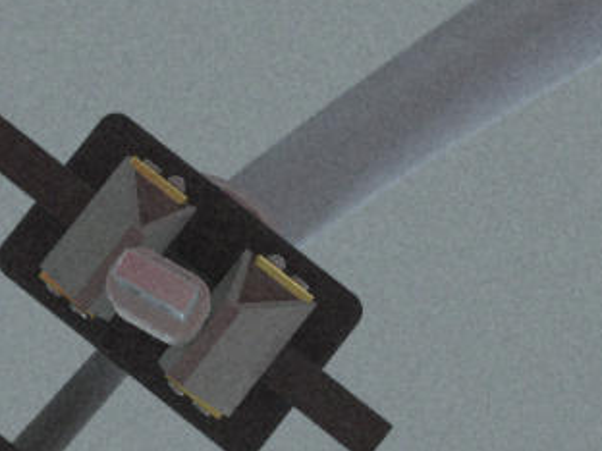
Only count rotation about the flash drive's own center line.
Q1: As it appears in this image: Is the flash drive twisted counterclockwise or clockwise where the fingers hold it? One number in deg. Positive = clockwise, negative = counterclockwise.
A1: -9
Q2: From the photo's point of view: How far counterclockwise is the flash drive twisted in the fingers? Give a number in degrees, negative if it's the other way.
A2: 9
